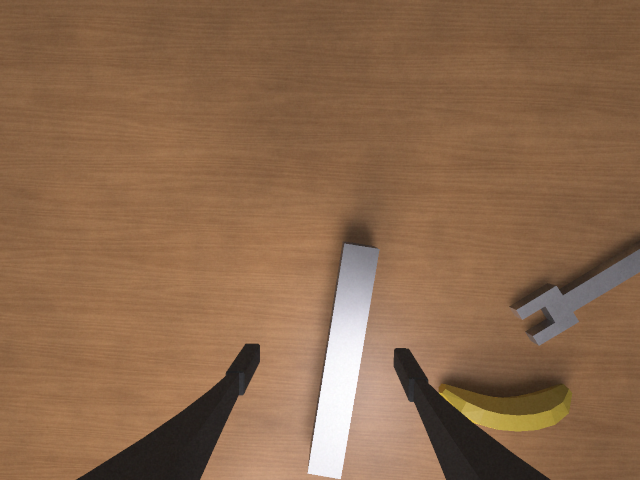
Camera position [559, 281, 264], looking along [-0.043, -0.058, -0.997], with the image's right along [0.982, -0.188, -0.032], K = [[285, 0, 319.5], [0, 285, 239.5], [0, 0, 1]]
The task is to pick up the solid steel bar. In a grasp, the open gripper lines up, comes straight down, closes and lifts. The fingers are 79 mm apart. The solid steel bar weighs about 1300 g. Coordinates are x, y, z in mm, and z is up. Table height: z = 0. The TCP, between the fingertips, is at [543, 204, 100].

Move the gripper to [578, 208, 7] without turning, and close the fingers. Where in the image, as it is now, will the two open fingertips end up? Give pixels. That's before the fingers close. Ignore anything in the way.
[321, 295] and [407, 297]

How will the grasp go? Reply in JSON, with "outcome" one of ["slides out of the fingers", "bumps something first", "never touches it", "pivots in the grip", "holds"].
{"outcome": "pivots in the grip"}
